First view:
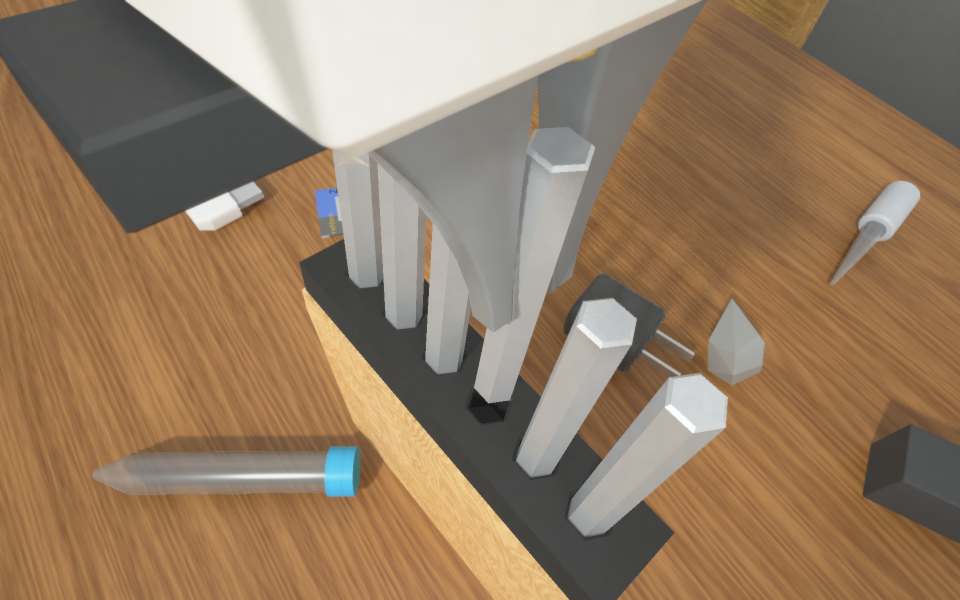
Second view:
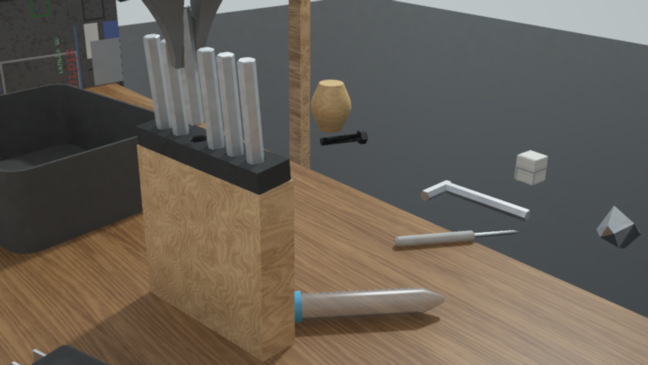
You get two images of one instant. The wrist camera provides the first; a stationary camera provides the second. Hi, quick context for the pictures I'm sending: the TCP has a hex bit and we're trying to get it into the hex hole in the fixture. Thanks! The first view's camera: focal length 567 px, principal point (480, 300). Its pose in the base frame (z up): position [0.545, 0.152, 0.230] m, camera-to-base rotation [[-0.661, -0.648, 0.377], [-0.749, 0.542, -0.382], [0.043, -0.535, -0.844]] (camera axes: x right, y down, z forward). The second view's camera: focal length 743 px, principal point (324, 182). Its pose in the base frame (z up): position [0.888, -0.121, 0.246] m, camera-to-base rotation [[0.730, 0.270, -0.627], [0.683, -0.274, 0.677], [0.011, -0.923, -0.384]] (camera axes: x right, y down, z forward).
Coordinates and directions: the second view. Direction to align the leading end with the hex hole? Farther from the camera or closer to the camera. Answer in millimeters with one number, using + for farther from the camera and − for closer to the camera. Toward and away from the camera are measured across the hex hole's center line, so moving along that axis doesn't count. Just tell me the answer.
-0.3
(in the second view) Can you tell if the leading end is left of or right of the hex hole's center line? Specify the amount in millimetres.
0.2 mm left
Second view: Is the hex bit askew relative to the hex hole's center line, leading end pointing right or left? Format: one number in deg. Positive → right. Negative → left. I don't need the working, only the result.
0
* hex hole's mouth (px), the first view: (488, 403)
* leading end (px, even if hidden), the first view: (494, 385)
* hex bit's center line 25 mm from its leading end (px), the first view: (512, 320)
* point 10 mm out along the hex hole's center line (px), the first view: (494, 382)
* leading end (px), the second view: (196, 123)
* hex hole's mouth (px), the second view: (198, 138)
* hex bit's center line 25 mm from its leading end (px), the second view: (190, 78)
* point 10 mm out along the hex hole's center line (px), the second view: (196, 121)
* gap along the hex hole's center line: 9.0 mm
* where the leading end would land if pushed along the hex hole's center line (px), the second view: (198, 138)
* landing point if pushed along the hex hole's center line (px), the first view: (489, 404)
